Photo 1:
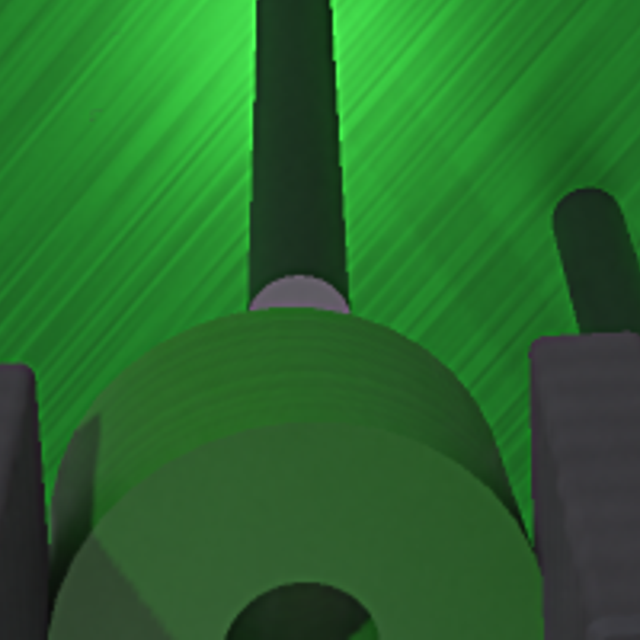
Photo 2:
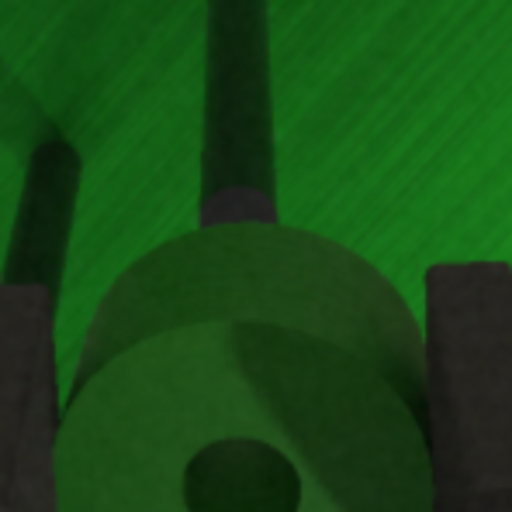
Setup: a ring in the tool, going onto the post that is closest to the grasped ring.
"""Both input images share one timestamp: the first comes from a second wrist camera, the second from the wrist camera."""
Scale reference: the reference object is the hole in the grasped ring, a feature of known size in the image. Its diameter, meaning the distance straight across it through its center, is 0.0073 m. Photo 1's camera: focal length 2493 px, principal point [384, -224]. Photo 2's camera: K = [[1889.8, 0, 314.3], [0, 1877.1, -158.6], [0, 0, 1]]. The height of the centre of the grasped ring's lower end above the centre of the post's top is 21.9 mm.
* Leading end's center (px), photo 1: [279, 517]
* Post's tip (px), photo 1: [298, 324]
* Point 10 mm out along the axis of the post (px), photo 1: [299, 404]
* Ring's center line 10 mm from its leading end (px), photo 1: [296, 625]
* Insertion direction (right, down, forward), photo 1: [-0.04, -0.23, 0.97]
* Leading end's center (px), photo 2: [255, 375]
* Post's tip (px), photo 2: [238, 222]
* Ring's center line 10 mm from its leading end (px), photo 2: [244, 465]
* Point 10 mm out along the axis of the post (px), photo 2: [238, 286]
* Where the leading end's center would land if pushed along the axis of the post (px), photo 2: [252, 221]
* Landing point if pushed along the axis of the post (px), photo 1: [280, 325]
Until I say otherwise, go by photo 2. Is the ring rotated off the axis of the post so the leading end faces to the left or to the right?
Right
